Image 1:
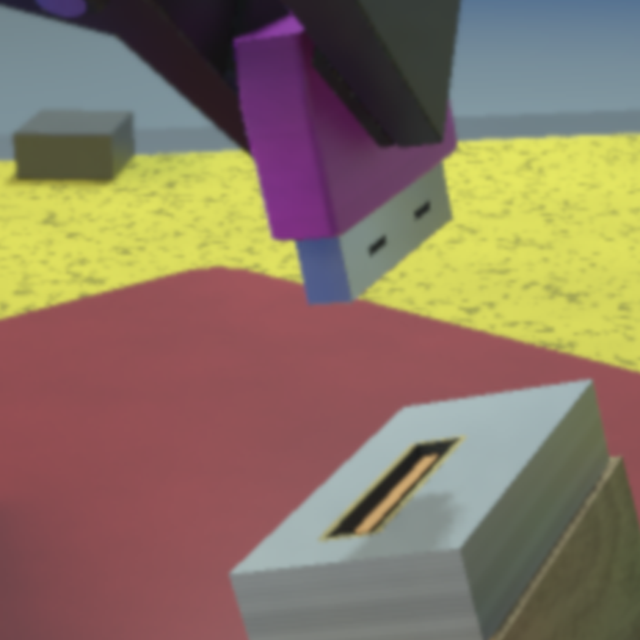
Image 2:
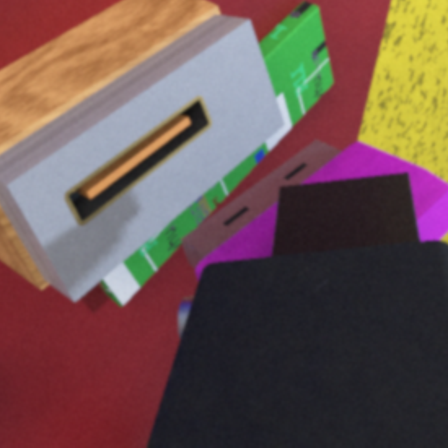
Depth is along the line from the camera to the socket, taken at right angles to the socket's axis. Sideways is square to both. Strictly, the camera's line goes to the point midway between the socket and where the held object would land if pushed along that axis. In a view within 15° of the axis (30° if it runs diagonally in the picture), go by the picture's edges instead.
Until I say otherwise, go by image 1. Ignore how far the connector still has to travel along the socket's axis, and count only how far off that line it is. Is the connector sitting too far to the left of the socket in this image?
No

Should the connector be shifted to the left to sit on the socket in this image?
Yes

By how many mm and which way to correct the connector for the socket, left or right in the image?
5.0 mm left

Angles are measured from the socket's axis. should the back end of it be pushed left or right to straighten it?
left

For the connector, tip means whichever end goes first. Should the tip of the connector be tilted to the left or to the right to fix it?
The tip should be tilted to the right.

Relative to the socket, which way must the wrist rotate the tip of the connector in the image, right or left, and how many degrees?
Right, 3 degrees

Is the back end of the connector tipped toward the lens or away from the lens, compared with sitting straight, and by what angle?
Toward the lens, 5°

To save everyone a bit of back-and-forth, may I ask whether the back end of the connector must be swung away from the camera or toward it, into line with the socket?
Away

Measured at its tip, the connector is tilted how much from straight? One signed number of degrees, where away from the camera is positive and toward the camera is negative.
+5°

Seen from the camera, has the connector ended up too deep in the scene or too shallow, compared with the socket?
Too deep

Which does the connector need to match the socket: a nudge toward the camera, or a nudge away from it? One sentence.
It needs a nudge toward the camera.

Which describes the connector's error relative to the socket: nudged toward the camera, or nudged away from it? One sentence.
It's nudged away from the camera.
